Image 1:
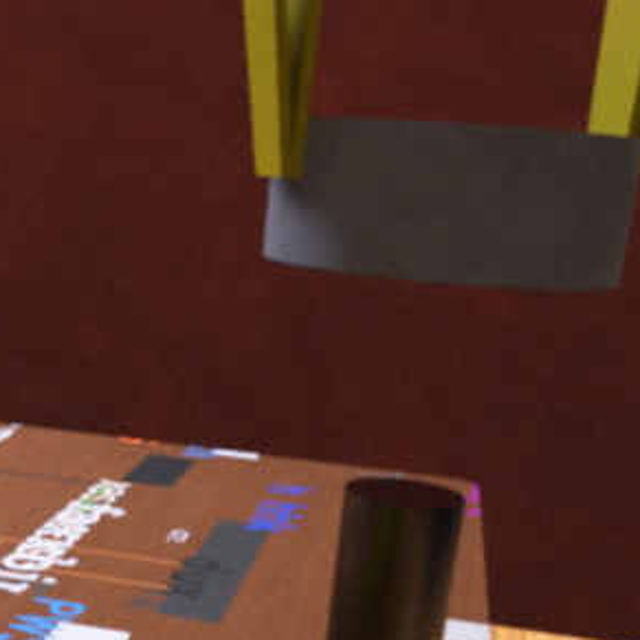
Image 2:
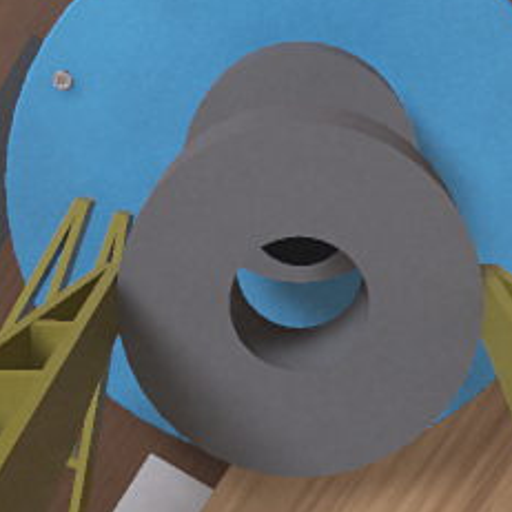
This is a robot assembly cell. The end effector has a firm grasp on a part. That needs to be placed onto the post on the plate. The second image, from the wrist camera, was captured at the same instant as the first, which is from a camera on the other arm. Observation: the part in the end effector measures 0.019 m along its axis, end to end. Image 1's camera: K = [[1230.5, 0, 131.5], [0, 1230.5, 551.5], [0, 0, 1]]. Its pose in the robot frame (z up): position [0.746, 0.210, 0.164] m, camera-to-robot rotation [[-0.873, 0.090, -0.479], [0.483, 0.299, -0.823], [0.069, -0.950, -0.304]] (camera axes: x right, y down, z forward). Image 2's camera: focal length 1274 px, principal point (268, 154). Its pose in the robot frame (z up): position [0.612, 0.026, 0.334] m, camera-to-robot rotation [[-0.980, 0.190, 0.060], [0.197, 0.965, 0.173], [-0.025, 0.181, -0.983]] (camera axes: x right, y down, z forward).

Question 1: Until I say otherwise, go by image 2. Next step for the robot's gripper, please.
It's lined up and straight, so guide it straight on.
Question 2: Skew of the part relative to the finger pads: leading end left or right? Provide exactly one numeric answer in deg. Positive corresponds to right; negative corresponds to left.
0
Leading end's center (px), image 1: (435, 269)
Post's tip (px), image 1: (405, 492)
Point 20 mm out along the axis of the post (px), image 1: (423, 359)
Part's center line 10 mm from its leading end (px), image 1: (445, 196)
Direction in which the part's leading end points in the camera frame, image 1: [-0.06, 0.95, 0.31]
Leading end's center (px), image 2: (299, 266)
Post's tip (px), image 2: (300, 216)
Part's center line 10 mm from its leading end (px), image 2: (299, 286)
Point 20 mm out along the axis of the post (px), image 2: (300, 245)
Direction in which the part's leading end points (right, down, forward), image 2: [0.03, -0.18, 0.98]
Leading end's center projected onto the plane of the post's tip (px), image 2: (299, 216)
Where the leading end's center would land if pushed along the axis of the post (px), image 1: (404, 492)
